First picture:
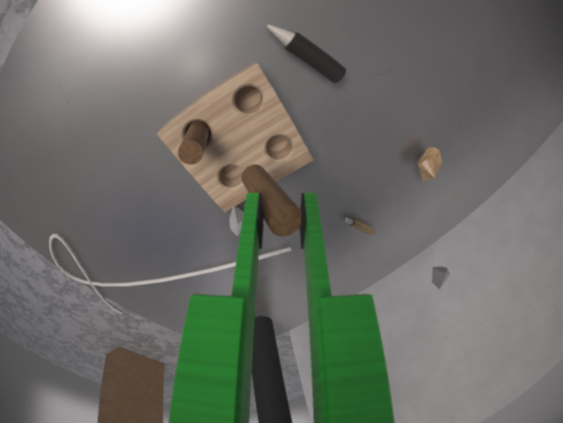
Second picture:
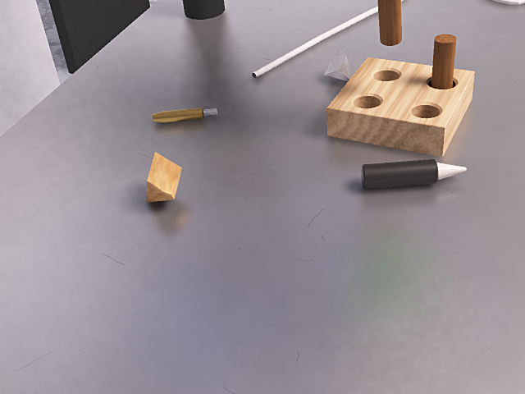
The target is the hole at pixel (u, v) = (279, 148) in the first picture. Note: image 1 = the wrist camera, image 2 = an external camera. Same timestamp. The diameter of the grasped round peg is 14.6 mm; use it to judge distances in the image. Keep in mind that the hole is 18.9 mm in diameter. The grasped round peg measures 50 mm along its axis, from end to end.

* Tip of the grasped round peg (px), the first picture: (253, 176)
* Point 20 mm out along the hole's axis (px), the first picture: (284, 159)
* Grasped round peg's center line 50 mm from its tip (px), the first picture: (286, 220)
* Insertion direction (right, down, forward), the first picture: [-0.18, -0.59, 0.79]
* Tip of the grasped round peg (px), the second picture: (391, 39)
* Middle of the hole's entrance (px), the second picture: (366, 100)
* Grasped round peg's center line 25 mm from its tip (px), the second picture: (389, 7)
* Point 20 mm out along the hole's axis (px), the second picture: (367, 74)
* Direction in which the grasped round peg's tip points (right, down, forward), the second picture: [0.17, 0.66, 0.73]
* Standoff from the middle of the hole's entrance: 38.2 mm
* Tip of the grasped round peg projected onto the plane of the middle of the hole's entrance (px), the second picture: (389, 90)
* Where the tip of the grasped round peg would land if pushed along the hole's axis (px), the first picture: (249, 151)
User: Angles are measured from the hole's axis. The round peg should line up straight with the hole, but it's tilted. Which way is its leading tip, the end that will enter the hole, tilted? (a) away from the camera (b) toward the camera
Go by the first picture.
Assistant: a
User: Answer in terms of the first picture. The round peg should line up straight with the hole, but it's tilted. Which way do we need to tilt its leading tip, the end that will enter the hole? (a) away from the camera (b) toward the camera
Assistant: b
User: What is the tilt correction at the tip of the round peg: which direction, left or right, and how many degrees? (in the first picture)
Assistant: Right, 11.5°
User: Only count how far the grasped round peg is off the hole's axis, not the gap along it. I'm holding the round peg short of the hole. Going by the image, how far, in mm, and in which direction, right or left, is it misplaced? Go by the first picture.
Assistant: 20.8 mm, left
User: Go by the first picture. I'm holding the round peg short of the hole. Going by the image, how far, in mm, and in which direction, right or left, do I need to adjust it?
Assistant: 20.8 mm, right
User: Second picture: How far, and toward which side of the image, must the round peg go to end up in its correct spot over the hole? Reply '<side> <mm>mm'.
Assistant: left 15.5mm
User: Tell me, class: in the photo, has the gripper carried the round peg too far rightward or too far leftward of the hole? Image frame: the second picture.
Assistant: It has carried it too far rightward.
